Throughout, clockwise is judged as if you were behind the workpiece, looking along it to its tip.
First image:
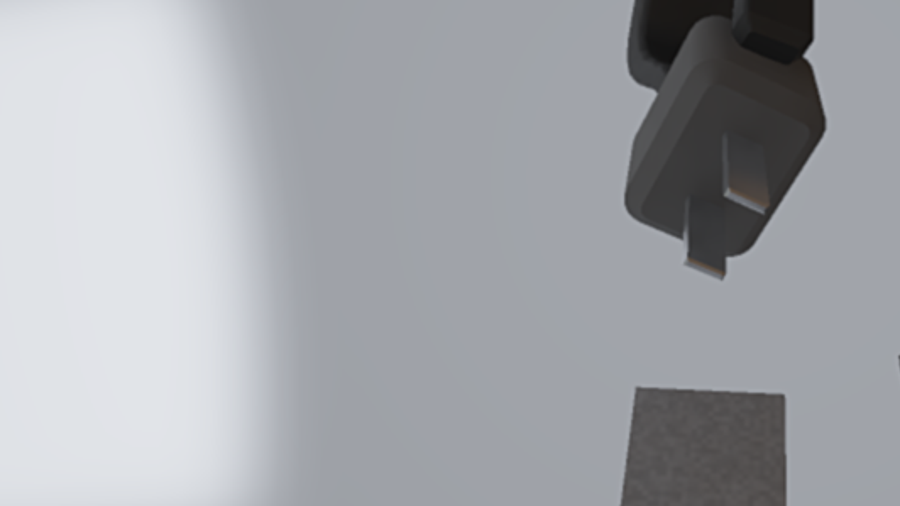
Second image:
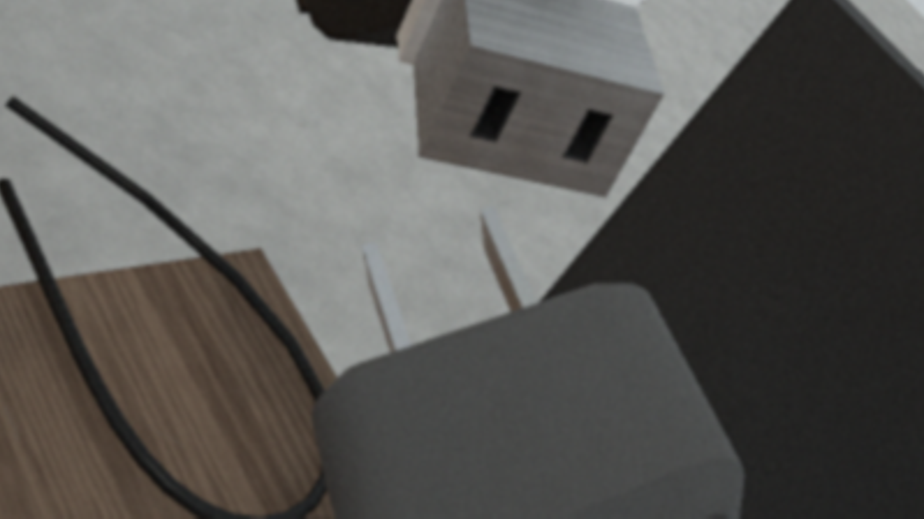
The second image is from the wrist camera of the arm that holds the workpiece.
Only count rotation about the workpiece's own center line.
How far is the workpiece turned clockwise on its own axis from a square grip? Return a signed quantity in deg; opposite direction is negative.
-3
